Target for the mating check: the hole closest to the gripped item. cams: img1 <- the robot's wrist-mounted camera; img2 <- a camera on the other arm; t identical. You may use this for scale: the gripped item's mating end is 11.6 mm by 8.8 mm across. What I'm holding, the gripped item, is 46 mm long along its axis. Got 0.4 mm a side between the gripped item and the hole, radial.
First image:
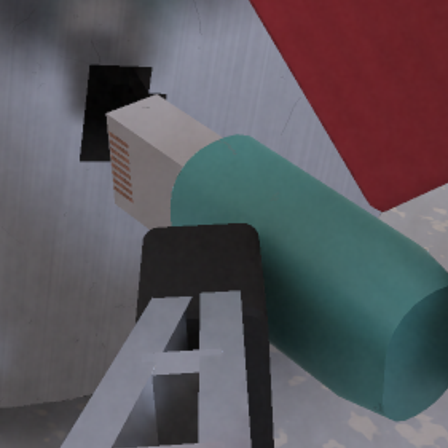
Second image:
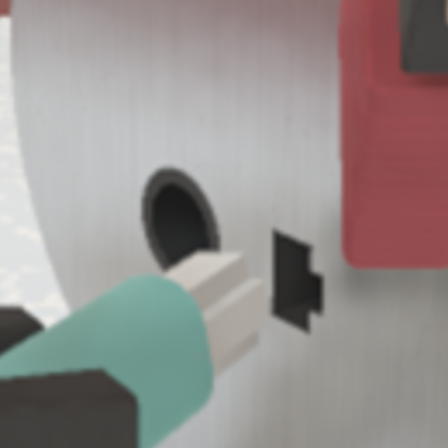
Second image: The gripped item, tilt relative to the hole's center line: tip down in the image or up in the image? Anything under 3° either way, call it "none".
Up

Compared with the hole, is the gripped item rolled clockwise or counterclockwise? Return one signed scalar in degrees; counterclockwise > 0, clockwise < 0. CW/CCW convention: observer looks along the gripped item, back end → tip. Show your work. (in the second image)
Across its tip, its midline runs from (221, 252) to (237, 341)
Matched to the hole, that would run from (230, 253) to (228, 340)
So it's rolled about 12° counterclockwise
Final answer: +12

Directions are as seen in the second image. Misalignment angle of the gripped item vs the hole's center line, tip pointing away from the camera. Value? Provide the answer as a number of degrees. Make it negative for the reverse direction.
+18
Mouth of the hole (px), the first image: (115, 114)
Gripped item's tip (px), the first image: (134, 148)
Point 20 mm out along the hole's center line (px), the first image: (161, 198)
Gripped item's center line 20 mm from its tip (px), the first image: (247, 228)
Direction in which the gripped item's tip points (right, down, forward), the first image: [-0.68, -0.48, 0.55]
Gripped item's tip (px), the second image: (229, 297)
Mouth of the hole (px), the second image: (291, 281)
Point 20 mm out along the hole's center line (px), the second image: (166, 327)
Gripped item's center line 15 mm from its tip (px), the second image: (164, 343)
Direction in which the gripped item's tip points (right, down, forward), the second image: [0.46, -0.34, 0.82]
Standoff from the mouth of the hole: 9.9 mm
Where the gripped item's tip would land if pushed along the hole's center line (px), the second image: (289, 275)
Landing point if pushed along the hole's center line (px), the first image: (112, 109)

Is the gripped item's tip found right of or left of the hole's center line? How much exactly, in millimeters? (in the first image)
0.0 mm
